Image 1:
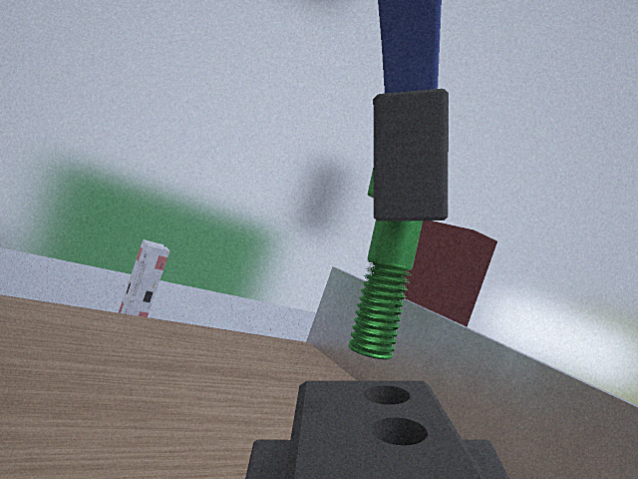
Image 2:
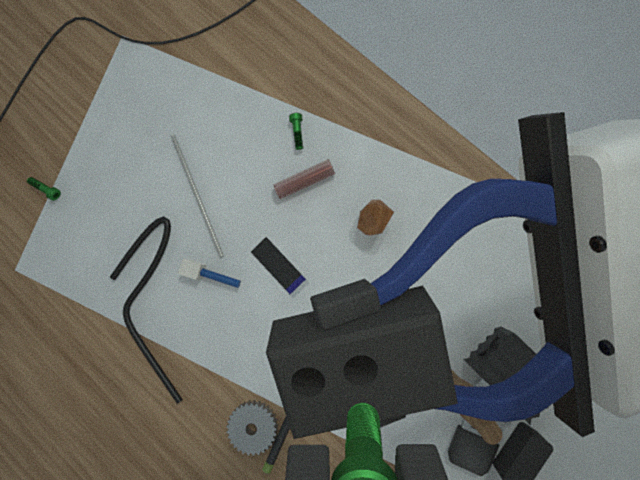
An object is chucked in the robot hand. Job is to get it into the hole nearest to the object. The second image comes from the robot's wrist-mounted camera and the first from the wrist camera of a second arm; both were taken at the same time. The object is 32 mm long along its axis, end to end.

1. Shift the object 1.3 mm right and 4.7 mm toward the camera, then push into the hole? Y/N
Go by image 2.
No. Tilt the object's rear end 4° right and 13° away from the camera, pivoting on its leading end. Then make that move, and slide it straight in.
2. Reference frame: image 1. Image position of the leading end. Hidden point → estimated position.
x=370, y=352
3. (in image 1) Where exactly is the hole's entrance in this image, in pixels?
x=398, y=430
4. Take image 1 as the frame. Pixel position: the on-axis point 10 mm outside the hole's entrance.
x=398, y=371
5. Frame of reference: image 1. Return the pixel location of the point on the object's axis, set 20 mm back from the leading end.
x=395, y=237
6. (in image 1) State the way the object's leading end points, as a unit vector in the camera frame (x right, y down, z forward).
[-0.21, 0.98, 0.01]
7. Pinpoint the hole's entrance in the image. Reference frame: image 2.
x=360, y=370
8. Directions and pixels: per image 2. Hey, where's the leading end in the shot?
x=363, y=417
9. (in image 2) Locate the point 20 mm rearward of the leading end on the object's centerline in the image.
x=363, y=466
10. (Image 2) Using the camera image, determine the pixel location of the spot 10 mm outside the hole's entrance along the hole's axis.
x=364, y=393
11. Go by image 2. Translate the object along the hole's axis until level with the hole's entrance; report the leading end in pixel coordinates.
x=358, y=386
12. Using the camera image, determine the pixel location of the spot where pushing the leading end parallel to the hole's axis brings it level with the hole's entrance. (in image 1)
x=370, y=425
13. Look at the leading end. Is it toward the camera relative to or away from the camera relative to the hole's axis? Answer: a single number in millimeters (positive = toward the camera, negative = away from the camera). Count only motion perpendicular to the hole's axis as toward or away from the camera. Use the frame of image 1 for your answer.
-1.1
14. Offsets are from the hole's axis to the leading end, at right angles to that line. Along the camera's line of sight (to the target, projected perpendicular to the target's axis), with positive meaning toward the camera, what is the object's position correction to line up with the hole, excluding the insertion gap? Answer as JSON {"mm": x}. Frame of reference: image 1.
{"mm": 1.1}
